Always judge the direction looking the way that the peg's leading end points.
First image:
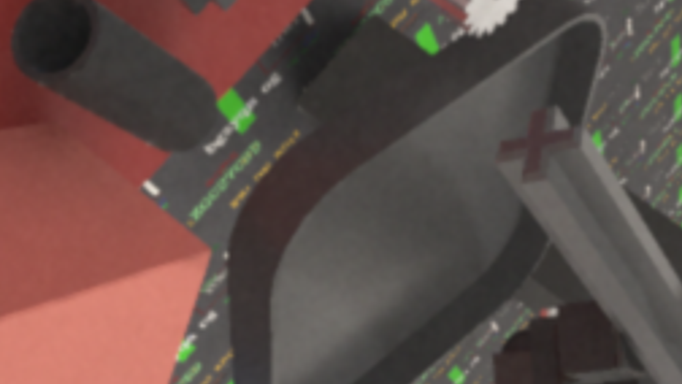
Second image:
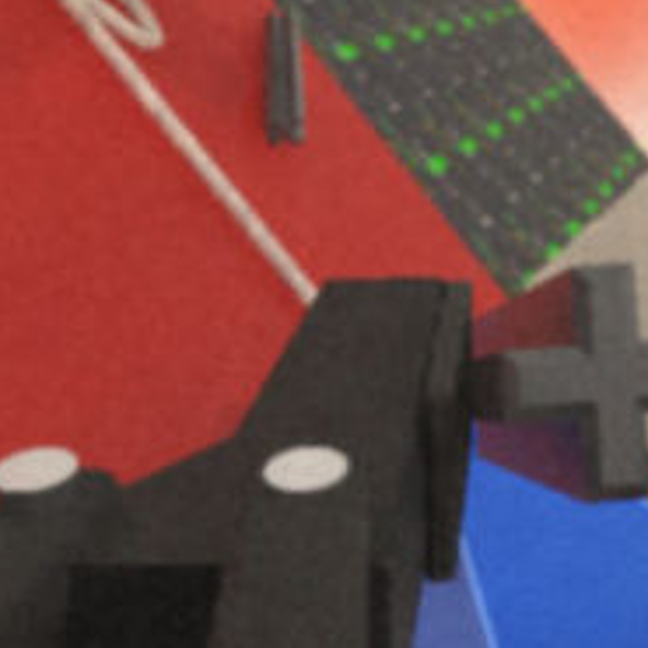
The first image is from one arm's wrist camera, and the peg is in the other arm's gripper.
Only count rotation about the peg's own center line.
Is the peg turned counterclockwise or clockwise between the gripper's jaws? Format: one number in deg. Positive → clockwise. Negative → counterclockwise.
-4

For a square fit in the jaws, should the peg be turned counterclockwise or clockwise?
Clockwise
